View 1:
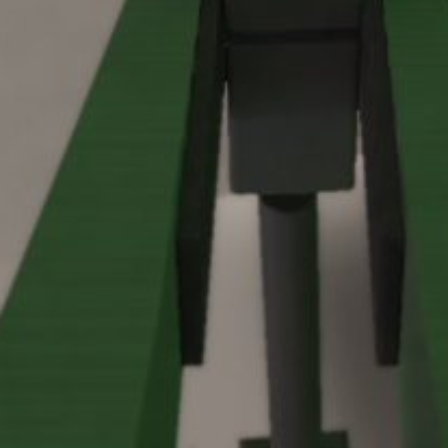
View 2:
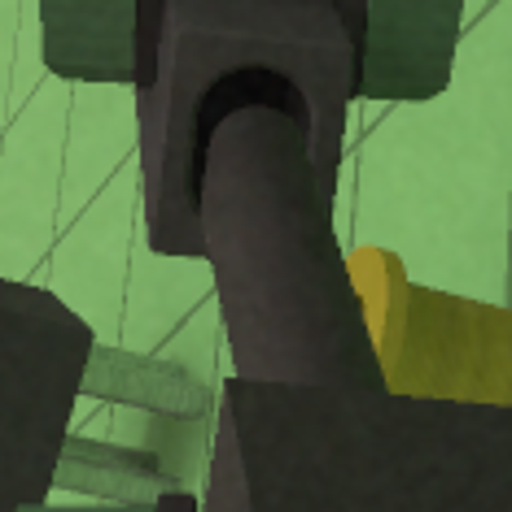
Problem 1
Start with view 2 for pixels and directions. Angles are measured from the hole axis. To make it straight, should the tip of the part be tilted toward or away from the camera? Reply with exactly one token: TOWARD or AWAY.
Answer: AWAY
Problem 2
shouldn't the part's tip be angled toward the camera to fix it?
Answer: no
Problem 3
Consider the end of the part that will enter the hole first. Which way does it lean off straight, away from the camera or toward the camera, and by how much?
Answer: Toward the camera, 2°
